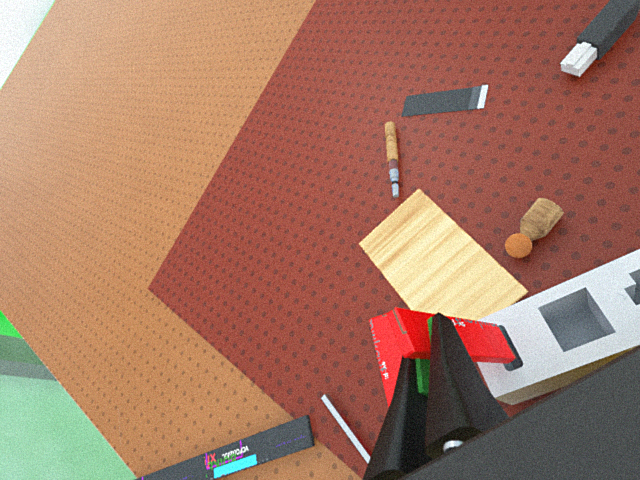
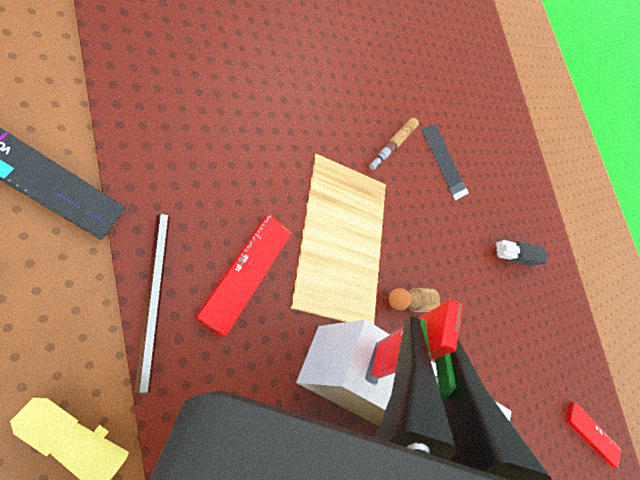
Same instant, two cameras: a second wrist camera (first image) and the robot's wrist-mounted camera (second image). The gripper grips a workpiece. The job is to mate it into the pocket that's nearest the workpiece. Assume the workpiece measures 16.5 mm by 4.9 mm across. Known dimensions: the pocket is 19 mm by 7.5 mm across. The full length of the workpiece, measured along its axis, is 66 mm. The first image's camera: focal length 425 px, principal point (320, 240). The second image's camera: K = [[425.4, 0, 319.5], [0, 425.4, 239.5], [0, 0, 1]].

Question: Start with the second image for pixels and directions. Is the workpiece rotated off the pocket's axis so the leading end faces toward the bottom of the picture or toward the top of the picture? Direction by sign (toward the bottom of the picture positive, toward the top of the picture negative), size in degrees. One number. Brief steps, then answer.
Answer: Leading end at (379, 359)
50 mm back along its center line: (429, 335)
If it were straight, that would be at (466, 358)
The difference has a component of 22.7 px toward the top of the picture
At about 2.9 px/mm, that's 22.7 / 2.9 = 7.8 mm
Its tail end leans asin(7.8 / 50) = 9° that way, so its leading end points toward the bottom of the picture
Final answer: 9
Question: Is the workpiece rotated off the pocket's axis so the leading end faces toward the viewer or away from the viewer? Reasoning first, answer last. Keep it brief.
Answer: Leading end at (379, 359)
50 mm back along its center line: (429, 335)
If it were straight, that would be at (466, 358)
The difference has a component of 29.1 px toward the viewer
At about 1.99 px/mm, that's 29.1 / 1.99 = 14.6 mm
Its tail end leans asin(14.6 / 50) = 17° that way, so its leading end points away from the viewer
Final answer: Away
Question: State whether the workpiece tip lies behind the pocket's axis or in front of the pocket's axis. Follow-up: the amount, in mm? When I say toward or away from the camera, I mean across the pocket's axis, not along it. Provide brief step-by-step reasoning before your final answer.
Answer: The second image: leading end at (379, 359), pocket at (376, 363)
The first image: leading end at (502, 343), pocket at (505, 347)
Let g be the gap along the axis, d the offset away from the second image's camera, and s the offset downward in the second image
s ≈ -1.6 mm
In the second image it looks 1.3 mm out along the axis: 0.62 g + 0.79 d = 1.3
In the first image it looks -0.5 mm across the axis (down is positive): -1.0 d - 0.05 s = -0.5
Solving: g = 1.4 mm, d = 0.6 mm
Final answer: Behind, 0.6 mm
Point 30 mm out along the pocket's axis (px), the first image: (489, 333)
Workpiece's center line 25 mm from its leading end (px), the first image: (469, 339)
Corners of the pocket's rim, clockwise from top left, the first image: (486, 330), (502, 323), (525, 365), (507, 372)
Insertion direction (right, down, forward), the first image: [0.53, 0.37, 0.77]
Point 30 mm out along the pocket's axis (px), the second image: (423, 362)
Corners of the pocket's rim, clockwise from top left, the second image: (376, 340), (388, 347), (376, 386), (364, 379)
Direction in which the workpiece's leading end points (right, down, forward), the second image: [-0.23, 0.42, 0.88]
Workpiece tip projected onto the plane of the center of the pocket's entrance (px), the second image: (377, 359)
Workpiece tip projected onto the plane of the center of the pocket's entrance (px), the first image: (502, 343)
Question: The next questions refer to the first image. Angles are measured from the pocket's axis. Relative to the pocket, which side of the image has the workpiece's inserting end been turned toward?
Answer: Right
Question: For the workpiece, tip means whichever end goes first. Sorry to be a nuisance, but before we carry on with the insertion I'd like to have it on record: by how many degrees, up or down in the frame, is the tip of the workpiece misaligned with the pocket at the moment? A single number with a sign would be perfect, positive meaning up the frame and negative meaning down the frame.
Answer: +4°
